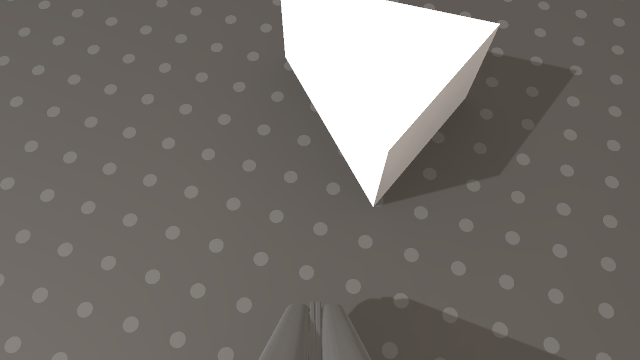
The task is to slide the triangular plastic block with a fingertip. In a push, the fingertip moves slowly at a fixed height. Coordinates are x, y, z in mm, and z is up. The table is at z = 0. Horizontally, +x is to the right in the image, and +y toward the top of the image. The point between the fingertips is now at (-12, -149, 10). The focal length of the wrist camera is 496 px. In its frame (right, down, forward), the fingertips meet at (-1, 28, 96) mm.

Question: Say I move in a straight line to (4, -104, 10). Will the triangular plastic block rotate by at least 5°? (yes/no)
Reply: yes

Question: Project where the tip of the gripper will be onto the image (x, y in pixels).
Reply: (385, 128)

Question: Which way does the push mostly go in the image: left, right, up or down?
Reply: up

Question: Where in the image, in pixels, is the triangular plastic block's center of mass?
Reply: (379, 84)

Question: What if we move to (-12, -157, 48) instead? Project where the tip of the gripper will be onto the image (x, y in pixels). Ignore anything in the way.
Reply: (315, 342)

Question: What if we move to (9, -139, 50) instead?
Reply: (481, 188)
